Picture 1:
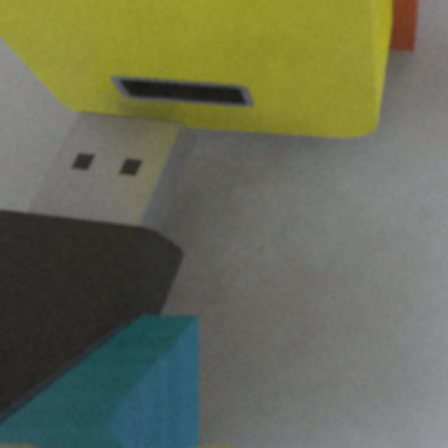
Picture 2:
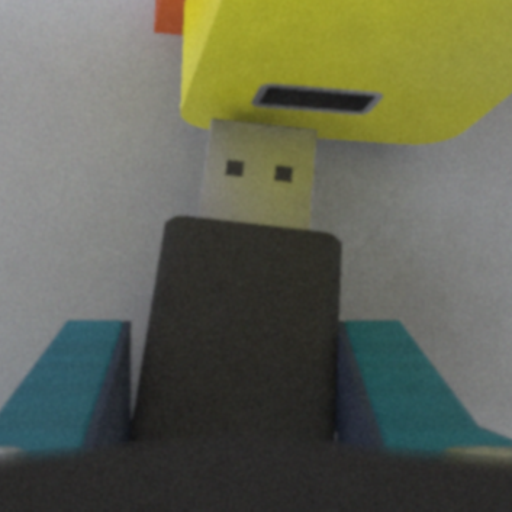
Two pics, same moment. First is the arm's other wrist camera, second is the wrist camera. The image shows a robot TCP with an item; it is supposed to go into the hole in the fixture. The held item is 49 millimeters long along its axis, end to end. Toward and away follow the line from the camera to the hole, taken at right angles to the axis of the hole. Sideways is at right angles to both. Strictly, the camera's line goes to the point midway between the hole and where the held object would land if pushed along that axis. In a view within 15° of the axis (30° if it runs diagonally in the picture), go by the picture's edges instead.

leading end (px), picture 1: (139, 123)
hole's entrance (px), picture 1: (184, 91)
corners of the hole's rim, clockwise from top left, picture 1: (117, 78), (240, 87), (247, 104), (130, 96)
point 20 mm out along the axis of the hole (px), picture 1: (131, 281)
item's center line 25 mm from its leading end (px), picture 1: (26, 366)
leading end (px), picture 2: (263, 131)
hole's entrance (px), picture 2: (316, 99)
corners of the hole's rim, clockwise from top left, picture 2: (267, 85), (376, 95), (362, 111), (257, 103)
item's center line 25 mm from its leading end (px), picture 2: (239, 370)
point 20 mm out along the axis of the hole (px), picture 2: (327, 287)
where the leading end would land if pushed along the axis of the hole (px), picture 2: (263, 111)
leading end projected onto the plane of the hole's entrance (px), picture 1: (145, 103)

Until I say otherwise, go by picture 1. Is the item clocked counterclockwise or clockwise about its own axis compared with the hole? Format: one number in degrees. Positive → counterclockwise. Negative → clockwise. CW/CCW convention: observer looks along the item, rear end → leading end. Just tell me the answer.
11

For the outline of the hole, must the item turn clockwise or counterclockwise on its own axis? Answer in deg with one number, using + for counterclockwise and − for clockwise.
-11

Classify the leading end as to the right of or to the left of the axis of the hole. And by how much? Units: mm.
left, 3.5 mm

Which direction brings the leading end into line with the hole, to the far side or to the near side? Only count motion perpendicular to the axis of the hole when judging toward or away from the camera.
near side

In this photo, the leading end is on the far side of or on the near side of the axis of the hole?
far side

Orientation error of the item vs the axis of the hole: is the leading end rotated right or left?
right

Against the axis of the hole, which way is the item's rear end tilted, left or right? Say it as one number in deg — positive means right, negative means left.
-7
